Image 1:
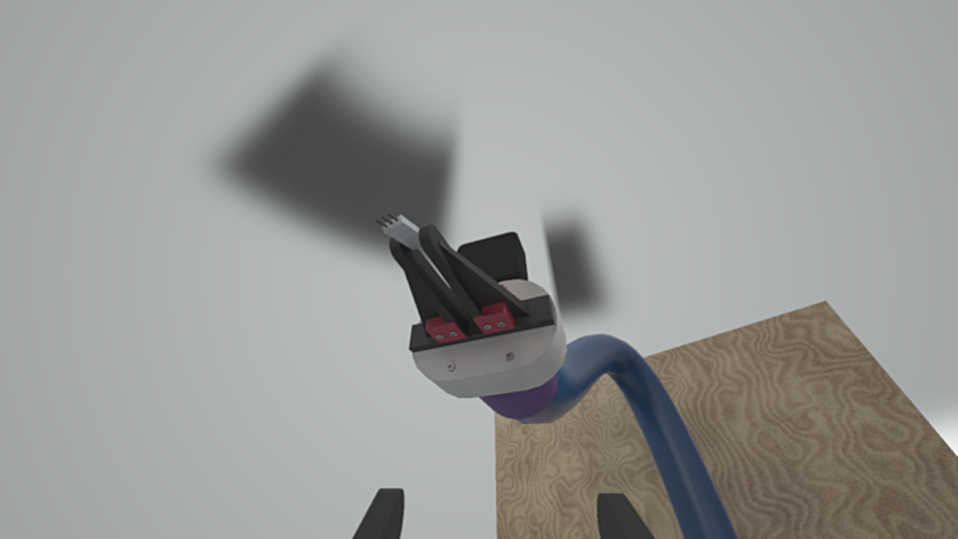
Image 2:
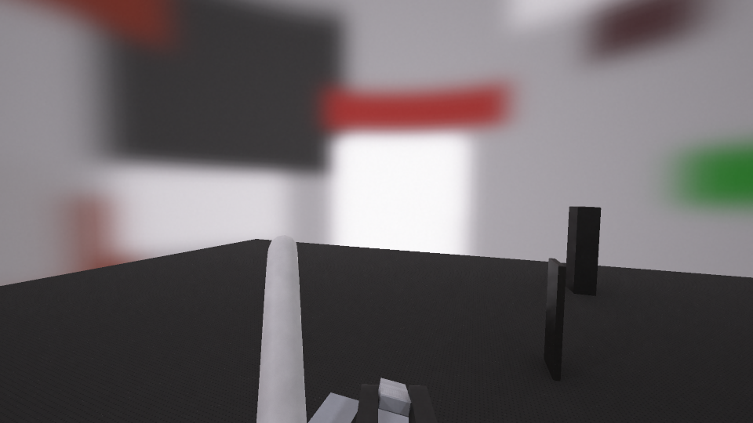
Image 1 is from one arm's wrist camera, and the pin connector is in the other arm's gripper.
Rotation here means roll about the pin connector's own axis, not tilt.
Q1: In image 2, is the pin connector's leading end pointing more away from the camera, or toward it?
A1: away
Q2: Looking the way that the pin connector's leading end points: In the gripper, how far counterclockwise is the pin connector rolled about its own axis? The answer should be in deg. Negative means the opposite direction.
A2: -12
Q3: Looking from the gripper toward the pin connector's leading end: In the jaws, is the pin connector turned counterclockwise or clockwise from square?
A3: clockwise
